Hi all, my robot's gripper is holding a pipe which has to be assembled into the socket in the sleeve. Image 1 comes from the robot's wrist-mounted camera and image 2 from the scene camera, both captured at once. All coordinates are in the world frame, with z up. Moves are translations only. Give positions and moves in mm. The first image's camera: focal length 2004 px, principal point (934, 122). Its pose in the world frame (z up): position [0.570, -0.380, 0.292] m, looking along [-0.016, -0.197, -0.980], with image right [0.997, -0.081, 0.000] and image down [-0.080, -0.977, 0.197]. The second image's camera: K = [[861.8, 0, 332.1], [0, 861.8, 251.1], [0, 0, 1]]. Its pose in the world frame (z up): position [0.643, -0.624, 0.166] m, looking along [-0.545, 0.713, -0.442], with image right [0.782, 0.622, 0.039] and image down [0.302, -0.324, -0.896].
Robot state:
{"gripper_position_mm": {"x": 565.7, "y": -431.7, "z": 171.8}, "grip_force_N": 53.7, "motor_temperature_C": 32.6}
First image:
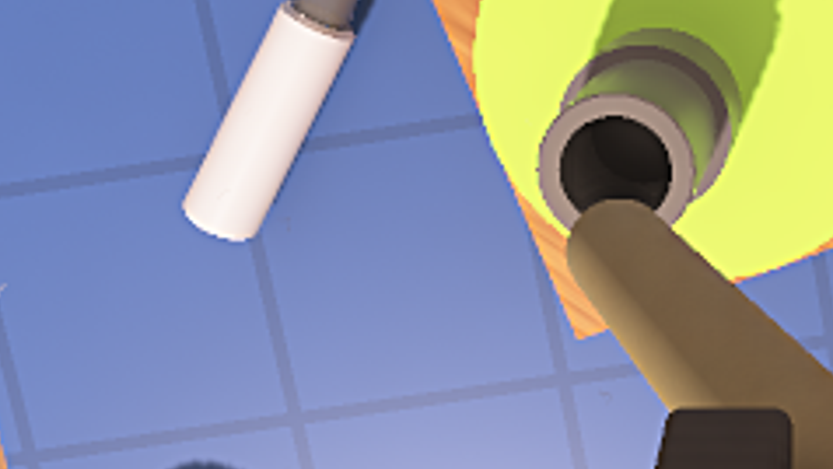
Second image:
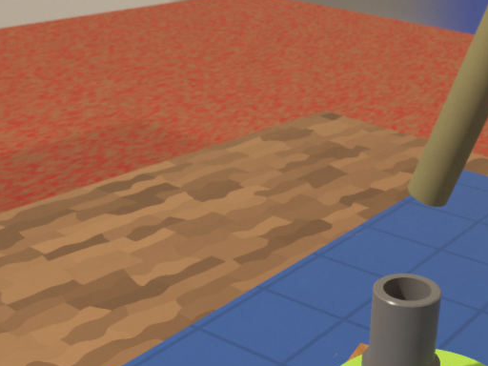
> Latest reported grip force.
53.7 N
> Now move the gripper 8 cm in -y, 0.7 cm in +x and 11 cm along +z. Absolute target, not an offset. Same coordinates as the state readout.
{"x": 572.7, "y": -511.7, "z": 281.8}
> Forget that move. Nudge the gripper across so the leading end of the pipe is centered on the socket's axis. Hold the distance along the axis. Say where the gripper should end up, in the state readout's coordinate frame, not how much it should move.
{"x": 560.6, "y": -429.6, "z": 171.8}
